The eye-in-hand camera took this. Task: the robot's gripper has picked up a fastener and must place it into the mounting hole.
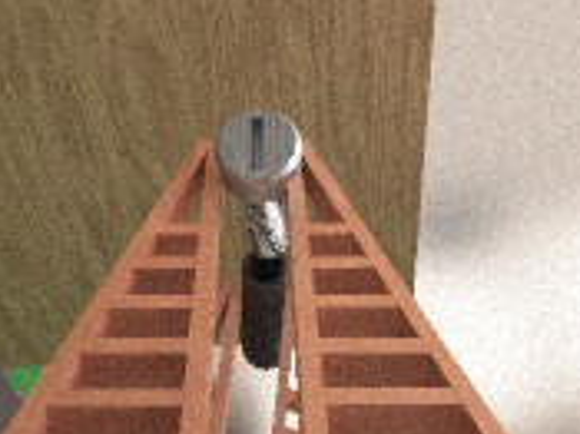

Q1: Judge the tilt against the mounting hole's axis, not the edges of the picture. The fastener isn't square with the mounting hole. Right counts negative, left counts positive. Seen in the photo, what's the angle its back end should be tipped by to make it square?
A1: -2.7°
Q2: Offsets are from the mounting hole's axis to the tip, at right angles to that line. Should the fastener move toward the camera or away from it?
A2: away
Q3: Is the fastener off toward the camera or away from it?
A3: toward
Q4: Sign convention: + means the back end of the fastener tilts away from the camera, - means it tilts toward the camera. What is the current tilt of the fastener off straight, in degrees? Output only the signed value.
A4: -3.4
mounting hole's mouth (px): (264, 266)
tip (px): (269, 241)
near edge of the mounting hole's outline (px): (264, 283)
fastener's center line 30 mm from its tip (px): (260, 171)
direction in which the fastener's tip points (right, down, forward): [0.06, 0.53, 0.85]
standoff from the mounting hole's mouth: 26.4 mm
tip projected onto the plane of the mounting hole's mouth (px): (270, 294)
